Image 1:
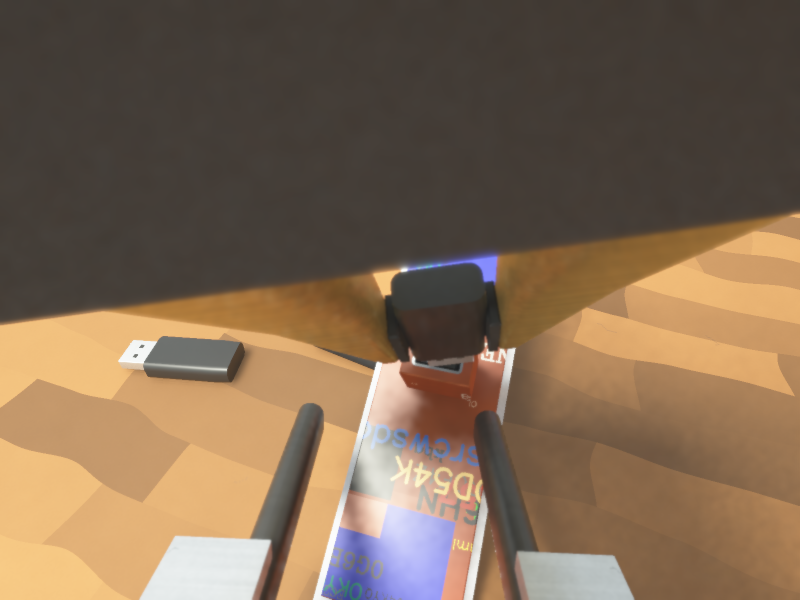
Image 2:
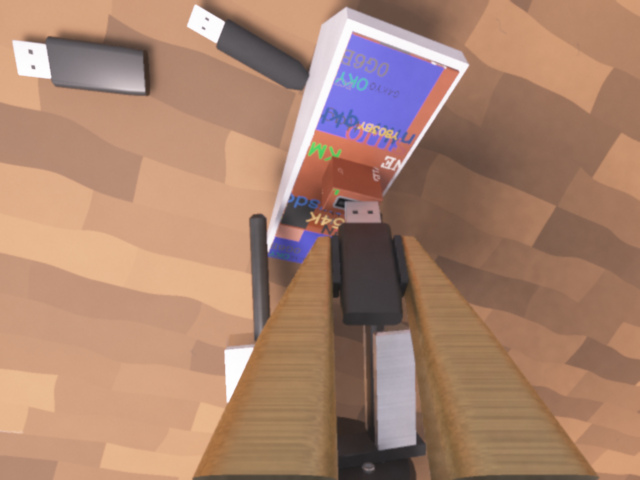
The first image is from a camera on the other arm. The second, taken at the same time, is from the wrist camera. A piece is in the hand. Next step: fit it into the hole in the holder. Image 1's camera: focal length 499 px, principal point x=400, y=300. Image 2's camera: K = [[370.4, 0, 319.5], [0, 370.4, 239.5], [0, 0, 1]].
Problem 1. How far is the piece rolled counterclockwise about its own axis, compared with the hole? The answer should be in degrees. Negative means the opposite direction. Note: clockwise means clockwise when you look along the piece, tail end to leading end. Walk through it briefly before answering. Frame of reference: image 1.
Across its leading end, its midline runs from x=428, y=359 to x=472, y=353
Matched to the hole, that would run from x=428, y=352 to x=472, y=360
So it's rolled about 19° counterclockwise
So: 19

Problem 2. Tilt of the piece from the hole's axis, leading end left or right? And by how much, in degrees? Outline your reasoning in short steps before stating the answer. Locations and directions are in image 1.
Leading end at x=450, y=356
30 mm back along its center line: x=442, y=317
If it were straight, that would be at x=442, y=317
The difference has a component of 0.0 px right
At about 4.69 px/mm, that's 0.0 / 4.69 = 0.0 mm
Its tail end leans asin(0.0 / 30) = 0° that way
So: 0°
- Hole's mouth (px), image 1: x=438, y=358
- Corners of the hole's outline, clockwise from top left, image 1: x=418, y=345, x=462, y=354, x=459, y=371, x=414, y=362
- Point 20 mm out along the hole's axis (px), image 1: x=431, y=334
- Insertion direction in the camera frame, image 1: [0.15, 0.38, 0.91]
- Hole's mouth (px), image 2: x=352, y=205
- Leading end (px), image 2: x=361, y=205
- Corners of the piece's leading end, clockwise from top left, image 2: x=345, y=200, x=378, y=200, x=376, y=209, x=344, y=209
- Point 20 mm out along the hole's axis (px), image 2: x=355, y=247
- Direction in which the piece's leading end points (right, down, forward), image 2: [0.00, -0.77, 0.64]
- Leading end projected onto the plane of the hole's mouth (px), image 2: x=361, y=204
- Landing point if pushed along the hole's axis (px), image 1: x=450, y=356
